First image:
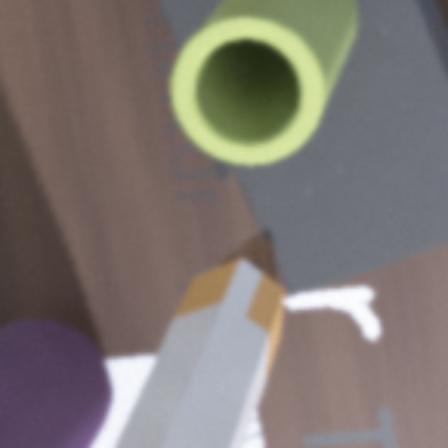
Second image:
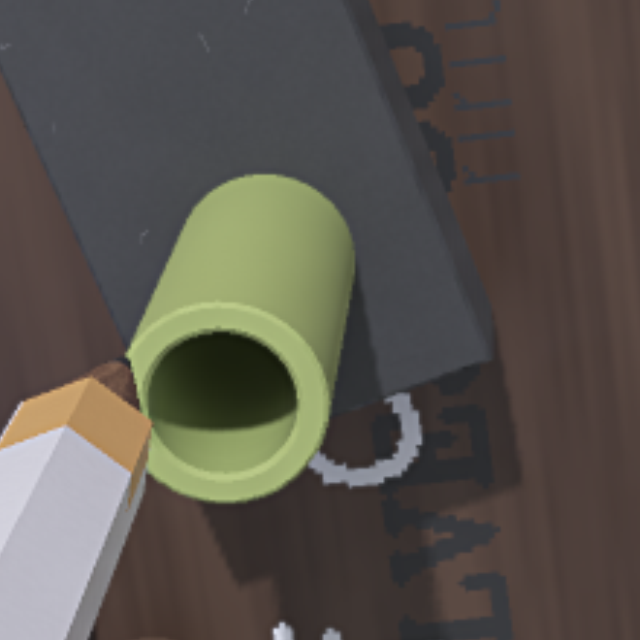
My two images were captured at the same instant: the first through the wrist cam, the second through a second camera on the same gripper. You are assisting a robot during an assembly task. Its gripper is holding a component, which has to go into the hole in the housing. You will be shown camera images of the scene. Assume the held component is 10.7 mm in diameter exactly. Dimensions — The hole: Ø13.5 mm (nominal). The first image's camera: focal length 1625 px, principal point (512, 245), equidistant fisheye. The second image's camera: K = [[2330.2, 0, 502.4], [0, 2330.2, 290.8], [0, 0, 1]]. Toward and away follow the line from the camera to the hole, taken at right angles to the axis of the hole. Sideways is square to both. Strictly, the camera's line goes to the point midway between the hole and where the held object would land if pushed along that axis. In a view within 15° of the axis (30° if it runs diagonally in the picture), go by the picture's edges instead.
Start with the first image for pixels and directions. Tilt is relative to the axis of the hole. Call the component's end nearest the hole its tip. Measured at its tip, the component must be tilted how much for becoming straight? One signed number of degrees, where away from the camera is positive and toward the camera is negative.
+2°
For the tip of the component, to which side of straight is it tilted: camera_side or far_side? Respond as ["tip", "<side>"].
["tip", "camera_side"]
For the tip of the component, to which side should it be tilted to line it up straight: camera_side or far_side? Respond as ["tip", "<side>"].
["tip", "far_side"]
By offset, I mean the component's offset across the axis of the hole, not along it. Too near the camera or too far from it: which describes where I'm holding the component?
Too far from it.
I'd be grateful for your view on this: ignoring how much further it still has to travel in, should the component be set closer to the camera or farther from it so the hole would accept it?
closer
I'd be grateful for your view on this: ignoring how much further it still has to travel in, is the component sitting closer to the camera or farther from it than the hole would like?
farther
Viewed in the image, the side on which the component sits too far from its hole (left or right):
Right
